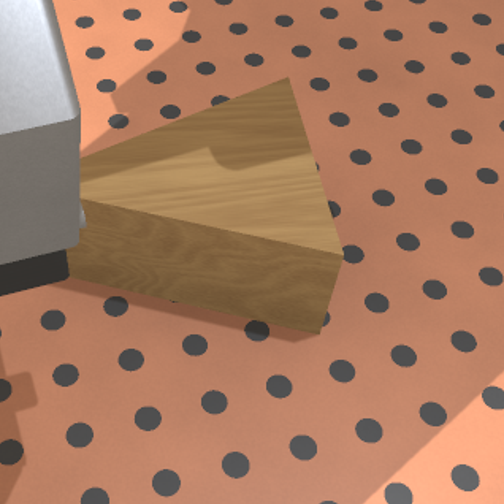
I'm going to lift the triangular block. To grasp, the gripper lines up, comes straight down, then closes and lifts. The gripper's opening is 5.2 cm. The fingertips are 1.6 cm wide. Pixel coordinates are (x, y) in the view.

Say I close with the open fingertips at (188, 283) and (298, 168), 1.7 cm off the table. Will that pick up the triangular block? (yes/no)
no
